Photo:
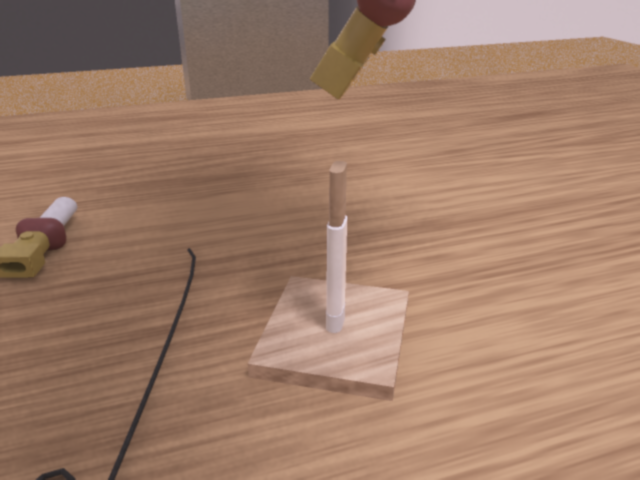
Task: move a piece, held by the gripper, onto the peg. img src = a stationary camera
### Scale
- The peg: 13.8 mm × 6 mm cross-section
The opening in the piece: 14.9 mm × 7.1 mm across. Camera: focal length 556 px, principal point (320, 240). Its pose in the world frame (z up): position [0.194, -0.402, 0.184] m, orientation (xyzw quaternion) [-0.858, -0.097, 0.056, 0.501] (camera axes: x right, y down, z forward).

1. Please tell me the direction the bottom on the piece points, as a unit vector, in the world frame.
[-0.53, -0.01, -0.85]
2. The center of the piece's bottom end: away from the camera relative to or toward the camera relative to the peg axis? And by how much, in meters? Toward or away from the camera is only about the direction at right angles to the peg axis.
0.0063 m away
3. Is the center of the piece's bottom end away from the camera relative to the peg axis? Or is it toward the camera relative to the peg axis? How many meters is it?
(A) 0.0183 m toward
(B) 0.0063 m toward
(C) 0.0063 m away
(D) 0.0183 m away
C
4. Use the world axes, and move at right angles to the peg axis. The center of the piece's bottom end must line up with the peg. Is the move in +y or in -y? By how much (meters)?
0.0054 m -y
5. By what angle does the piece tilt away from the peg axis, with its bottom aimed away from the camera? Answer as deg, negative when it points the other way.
7
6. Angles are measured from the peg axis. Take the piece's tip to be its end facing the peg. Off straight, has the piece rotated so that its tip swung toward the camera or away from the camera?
Away from the camera
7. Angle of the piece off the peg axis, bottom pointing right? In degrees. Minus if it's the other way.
-31
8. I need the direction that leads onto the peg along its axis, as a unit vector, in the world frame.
[0.00, 0.00, -1.00]
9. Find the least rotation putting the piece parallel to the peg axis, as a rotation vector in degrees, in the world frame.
[0, -32, 0]
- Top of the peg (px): (338, 166)
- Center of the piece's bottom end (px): (330, 83)
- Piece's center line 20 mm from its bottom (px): (357, 41)
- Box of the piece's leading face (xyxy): [308, 68, 349, 100]
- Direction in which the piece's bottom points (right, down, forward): [-0.52, 0.68, 0.51]
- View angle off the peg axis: 68°
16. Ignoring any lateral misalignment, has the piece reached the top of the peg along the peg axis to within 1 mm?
No
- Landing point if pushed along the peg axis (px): (329, 161)
